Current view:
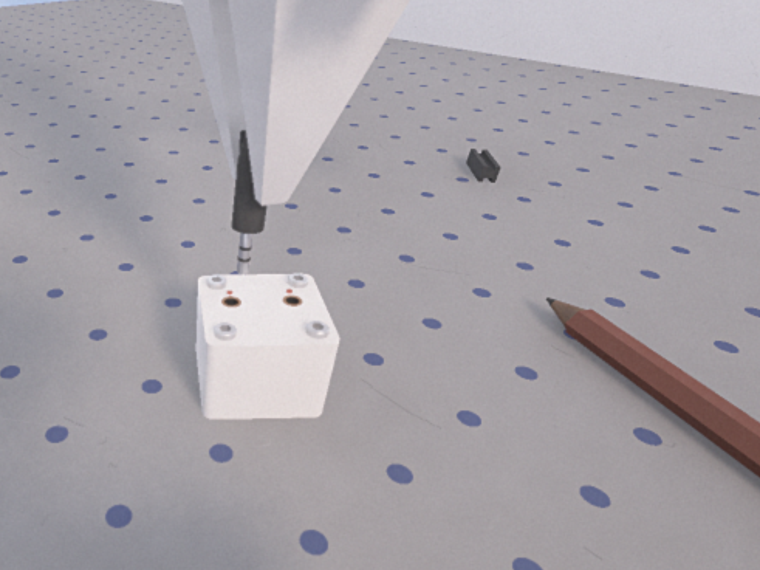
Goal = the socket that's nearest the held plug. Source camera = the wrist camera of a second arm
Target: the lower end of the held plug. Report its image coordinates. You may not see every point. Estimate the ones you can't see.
(242, 272)
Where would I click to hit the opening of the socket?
(231, 301)
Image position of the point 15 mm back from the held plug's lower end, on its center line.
(248, 223)
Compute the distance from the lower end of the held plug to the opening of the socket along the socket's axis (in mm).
10.2
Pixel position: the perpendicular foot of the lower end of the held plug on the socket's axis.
(233, 272)
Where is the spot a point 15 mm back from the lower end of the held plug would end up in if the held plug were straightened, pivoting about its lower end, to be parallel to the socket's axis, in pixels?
(246, 224)
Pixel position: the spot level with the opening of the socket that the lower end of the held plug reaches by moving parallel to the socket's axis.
(239, 302)
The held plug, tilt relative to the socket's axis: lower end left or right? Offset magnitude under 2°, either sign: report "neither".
neither
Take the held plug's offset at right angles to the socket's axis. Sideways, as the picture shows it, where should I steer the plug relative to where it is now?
Further left
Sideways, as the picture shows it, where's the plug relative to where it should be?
Too far right
